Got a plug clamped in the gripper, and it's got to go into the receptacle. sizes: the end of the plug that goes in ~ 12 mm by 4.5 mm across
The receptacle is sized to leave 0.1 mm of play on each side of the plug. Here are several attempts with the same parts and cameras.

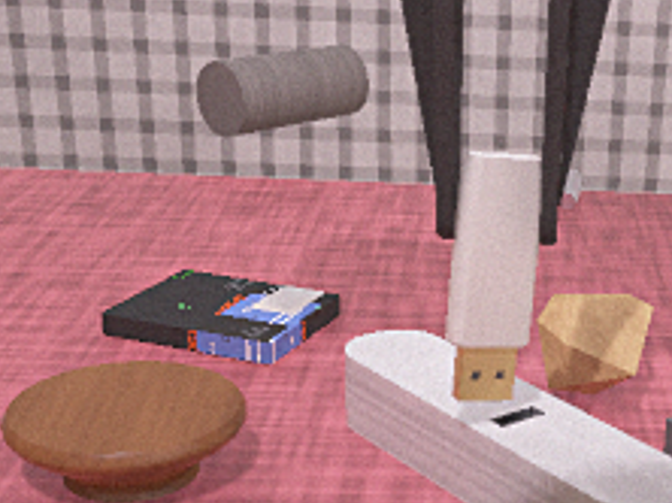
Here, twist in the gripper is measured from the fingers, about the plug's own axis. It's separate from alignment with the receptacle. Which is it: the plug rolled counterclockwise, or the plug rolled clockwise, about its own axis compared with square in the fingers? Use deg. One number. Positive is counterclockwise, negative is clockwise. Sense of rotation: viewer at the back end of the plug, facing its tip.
24
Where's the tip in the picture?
[481, 398]
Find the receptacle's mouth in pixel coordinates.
[517, 416]
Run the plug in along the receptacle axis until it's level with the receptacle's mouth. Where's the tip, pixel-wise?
[481, 427]

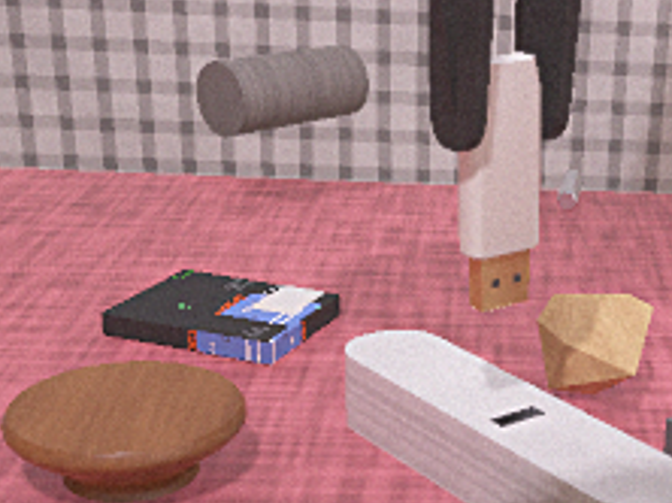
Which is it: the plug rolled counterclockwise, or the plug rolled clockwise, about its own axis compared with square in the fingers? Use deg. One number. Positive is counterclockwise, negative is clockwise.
-4
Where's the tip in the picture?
[499, 303]
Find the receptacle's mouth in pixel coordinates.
[517, 416]
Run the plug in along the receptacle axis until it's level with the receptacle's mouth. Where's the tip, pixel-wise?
[495, 412]

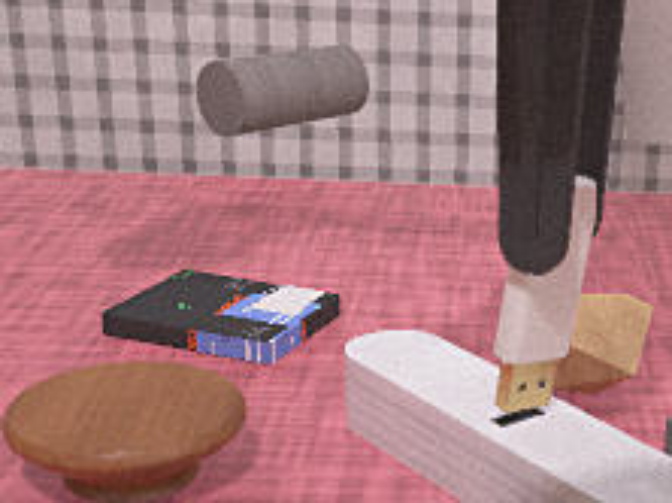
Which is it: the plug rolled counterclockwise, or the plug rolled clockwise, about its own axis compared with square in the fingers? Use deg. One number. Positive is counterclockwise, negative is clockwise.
-31
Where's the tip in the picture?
[521, 404]
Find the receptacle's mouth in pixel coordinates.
[517, 416]
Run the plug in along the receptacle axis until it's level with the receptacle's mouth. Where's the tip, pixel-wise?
[521, 413]

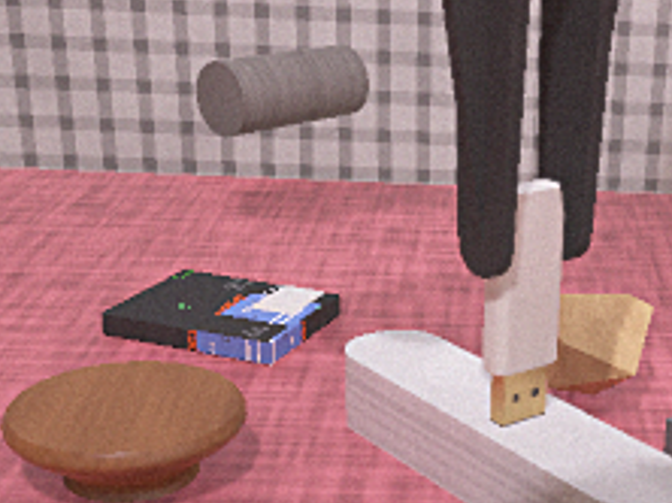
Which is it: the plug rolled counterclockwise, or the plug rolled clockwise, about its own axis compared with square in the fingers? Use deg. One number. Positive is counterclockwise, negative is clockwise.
0
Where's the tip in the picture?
[517, 416]
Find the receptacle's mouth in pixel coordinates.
[517, 416]
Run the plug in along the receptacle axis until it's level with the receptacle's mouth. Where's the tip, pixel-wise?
[517, 416]

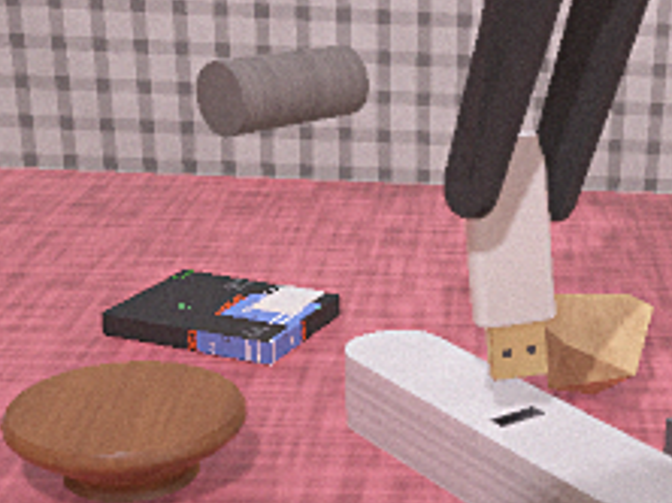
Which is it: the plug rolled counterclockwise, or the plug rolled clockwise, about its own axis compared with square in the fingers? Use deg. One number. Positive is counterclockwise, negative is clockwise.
-27
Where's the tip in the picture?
[518, 374]
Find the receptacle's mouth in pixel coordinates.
[517, 416]
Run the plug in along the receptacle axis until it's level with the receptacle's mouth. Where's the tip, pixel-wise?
[517, 413]

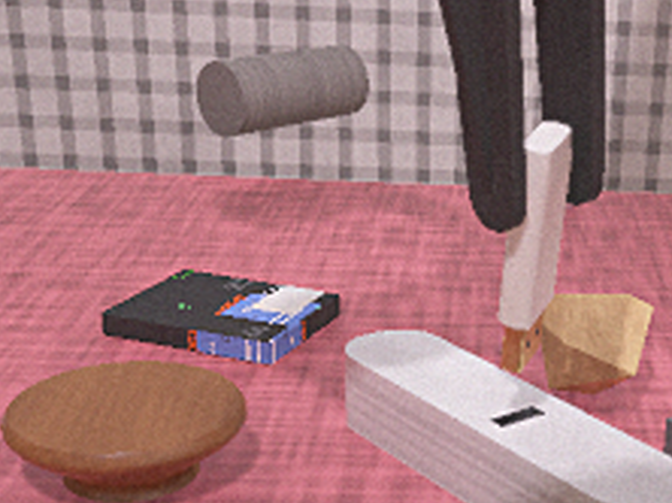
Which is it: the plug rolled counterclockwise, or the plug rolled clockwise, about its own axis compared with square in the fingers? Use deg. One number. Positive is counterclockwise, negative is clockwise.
29
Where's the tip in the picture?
[520, 357]
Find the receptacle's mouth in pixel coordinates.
[517, 416]
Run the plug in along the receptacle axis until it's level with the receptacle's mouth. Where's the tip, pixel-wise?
[517, 416]

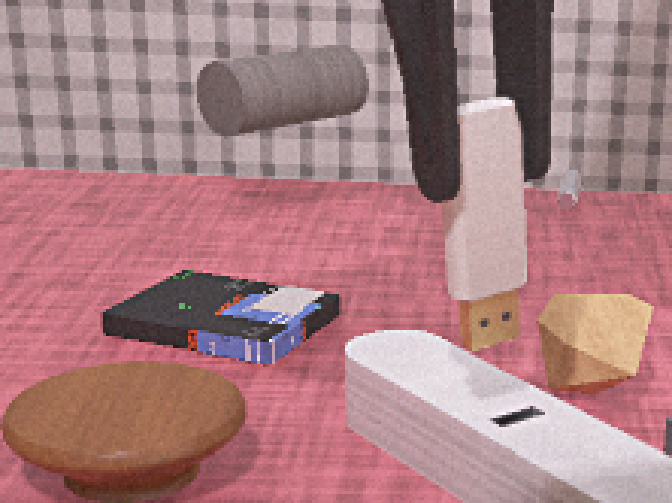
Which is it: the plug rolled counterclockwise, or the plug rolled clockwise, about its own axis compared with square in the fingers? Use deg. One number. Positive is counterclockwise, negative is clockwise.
0
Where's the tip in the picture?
[490, 341]
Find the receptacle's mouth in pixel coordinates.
[517, 416]
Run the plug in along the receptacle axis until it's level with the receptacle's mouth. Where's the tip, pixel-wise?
[488, 411]

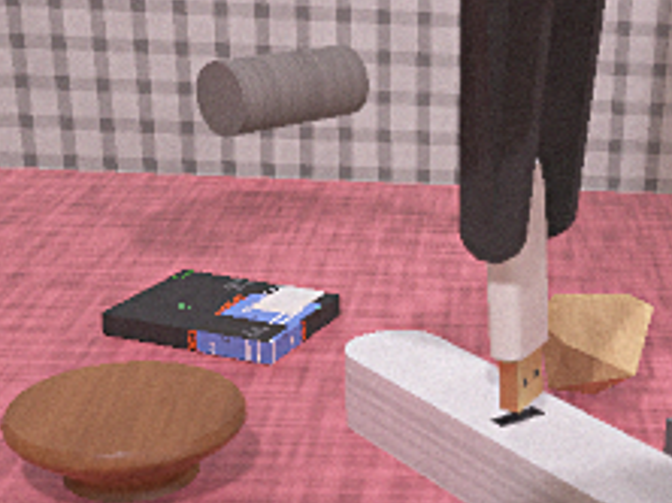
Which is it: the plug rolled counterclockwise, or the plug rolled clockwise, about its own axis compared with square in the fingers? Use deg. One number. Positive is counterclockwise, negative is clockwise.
4
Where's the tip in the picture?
[521, 401]
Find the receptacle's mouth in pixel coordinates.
[517, 416]
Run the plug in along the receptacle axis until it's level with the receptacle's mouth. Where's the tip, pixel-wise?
[521, 421]
